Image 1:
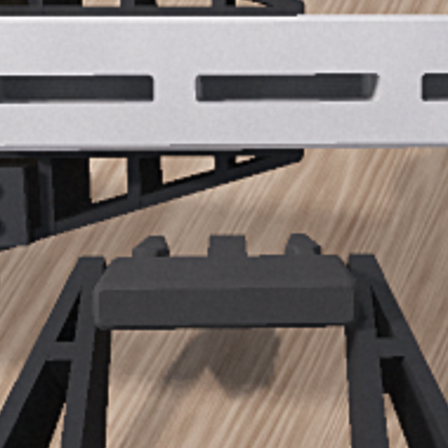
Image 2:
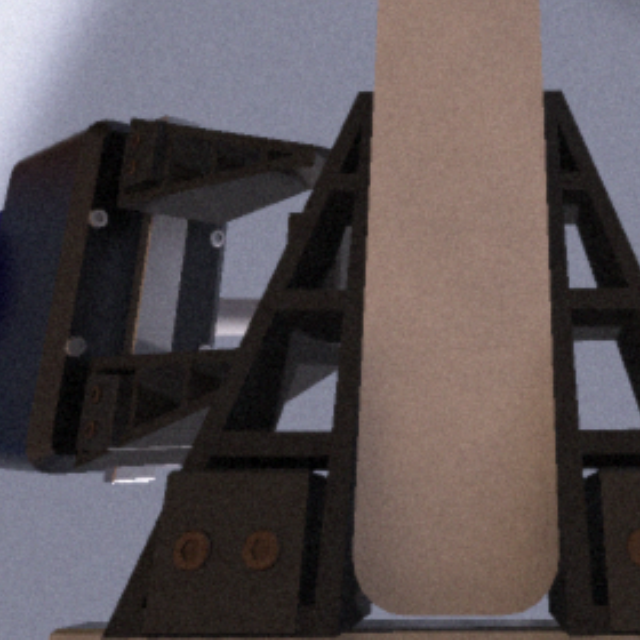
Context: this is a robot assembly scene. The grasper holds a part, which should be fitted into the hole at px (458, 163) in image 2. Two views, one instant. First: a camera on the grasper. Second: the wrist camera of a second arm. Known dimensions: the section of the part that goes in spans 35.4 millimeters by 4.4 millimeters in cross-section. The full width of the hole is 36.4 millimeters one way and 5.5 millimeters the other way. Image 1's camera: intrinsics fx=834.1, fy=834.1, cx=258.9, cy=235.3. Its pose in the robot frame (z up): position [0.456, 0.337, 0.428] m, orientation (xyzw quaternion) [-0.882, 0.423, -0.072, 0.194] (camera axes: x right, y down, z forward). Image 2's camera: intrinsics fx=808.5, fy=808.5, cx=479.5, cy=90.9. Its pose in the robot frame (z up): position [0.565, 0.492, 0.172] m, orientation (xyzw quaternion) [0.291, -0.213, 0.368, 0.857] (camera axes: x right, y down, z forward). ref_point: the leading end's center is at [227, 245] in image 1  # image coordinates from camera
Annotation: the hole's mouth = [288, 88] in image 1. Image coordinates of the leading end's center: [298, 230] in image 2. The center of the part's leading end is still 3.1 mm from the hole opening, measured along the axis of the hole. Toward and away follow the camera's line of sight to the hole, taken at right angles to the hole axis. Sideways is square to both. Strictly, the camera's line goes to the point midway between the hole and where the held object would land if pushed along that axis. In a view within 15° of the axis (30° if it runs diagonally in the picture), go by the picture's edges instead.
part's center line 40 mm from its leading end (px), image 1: [227, 298]
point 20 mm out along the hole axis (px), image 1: [294, 91]
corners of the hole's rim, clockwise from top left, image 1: [194, 74], [380, 73], [380, 101], [195, 102]
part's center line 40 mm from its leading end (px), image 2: [335, 261]
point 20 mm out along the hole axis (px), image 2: [461, 189]
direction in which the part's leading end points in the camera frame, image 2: [-0.01, -0.35, -0.94]
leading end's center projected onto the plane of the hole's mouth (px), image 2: [295, 226]
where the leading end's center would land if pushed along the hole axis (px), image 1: [227, 242]
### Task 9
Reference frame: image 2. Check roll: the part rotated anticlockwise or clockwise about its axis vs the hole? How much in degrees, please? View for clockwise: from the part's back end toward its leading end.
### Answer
0 deg
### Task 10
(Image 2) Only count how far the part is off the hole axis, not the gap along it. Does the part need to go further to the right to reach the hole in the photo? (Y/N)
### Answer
Y
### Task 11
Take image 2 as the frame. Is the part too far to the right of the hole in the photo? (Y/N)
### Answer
N
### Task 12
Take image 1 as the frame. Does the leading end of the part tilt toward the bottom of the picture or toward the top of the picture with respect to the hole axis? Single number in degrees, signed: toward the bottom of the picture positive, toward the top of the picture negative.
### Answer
+1
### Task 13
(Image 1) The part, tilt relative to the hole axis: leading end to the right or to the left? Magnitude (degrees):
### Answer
left, 1 deg
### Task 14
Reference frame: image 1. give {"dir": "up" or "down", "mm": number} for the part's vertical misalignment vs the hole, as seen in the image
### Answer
{"dir": "down", "mm": 31}
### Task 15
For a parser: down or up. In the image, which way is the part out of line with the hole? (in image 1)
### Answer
down
